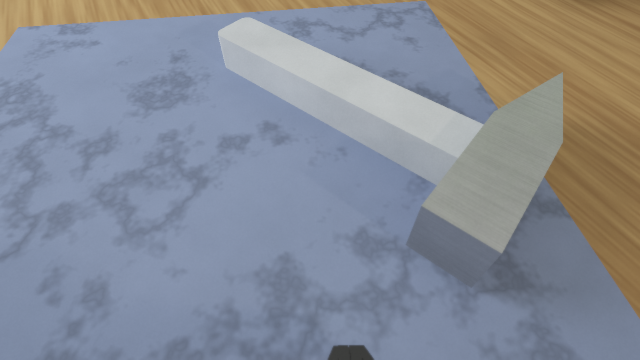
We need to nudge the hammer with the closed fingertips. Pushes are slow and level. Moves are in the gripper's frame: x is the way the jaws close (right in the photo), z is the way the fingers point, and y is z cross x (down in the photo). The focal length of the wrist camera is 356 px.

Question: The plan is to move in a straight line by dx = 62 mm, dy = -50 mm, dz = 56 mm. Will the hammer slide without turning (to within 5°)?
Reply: Yes

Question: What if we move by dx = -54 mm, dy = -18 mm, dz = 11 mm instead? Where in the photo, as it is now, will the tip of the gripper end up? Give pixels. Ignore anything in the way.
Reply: [190, 293]
